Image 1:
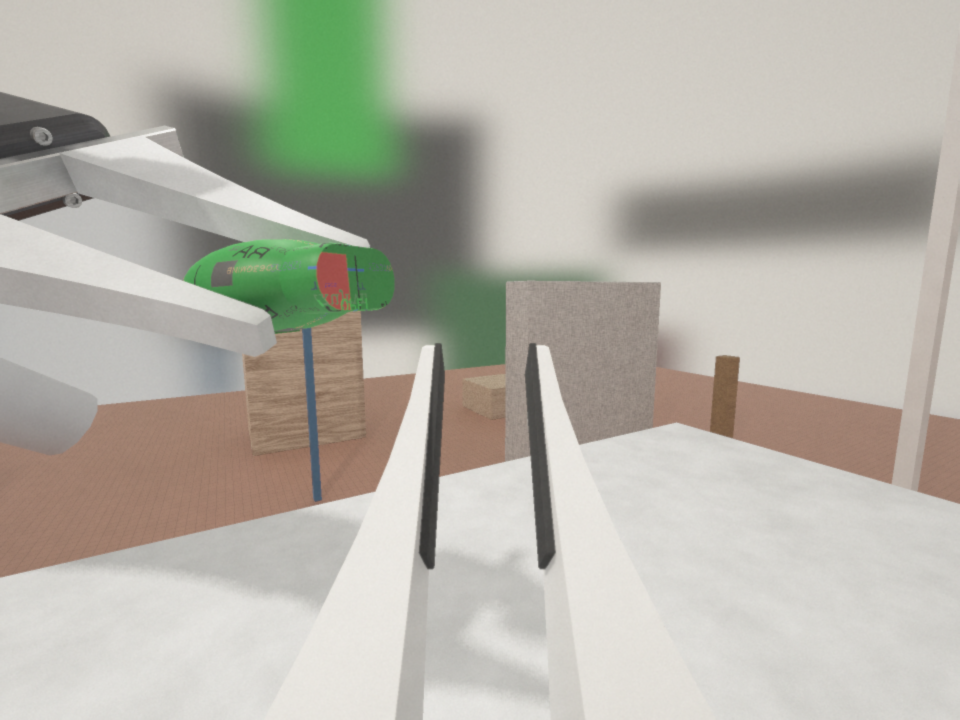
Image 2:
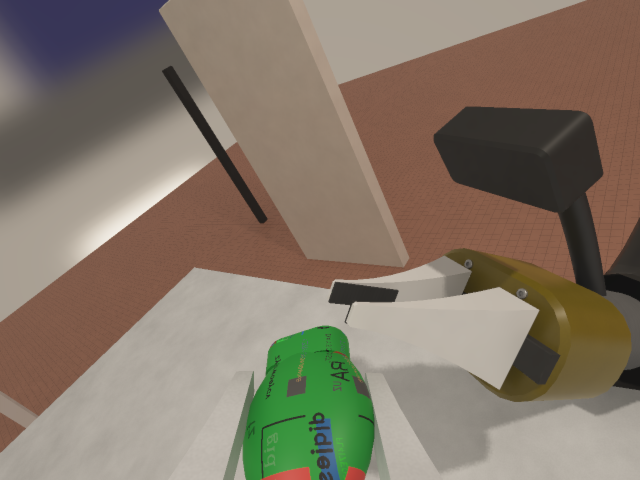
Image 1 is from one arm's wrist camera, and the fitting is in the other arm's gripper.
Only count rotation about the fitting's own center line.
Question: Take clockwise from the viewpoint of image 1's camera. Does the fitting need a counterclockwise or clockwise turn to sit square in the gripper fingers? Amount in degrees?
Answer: 27° counterclockwise
